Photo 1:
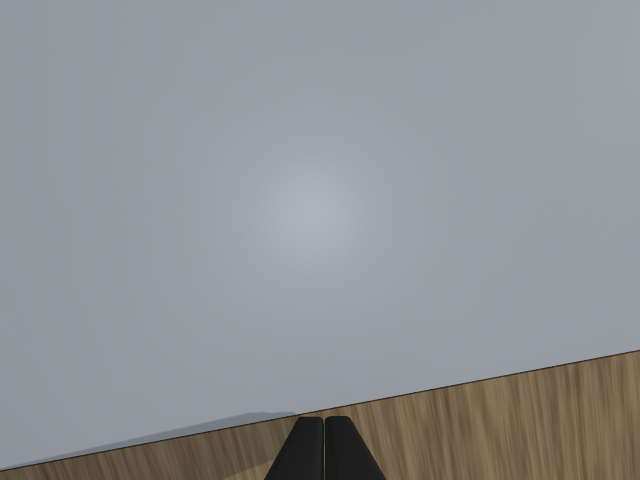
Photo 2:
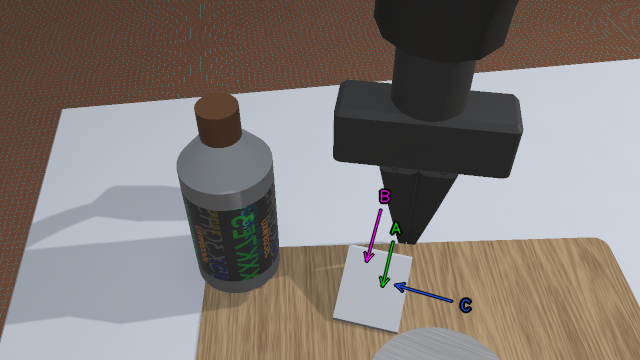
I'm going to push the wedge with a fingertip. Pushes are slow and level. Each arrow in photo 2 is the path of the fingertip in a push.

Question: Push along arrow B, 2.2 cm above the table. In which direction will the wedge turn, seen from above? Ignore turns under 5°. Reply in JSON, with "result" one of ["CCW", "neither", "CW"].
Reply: {"result": "CCW"}
